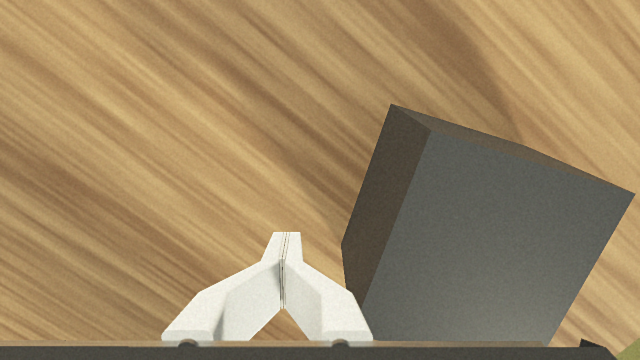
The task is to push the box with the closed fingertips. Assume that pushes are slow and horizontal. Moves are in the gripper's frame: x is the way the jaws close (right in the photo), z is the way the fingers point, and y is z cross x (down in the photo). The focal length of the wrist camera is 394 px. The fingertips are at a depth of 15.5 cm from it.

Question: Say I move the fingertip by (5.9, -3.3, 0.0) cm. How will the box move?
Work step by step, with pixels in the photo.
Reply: The push goes from (287, 254) to (445, 176).
In the photo, it goes mostly right.
The center of mass is at (451, 225). Projected to the push's height, it's at (460, 236).
The push's line passes above the center of mass.
Pushing right, above the center of mass, turns it clockwise.
Answer: It slides, and turns clockwise by about 20° (seen from above).

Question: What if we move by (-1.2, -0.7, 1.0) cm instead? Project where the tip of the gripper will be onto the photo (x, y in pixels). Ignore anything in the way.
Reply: (259, 227)

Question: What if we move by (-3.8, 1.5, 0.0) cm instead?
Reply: (195, 286)

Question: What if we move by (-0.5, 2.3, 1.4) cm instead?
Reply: (279, 285)

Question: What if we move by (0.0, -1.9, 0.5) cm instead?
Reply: (287, 205)
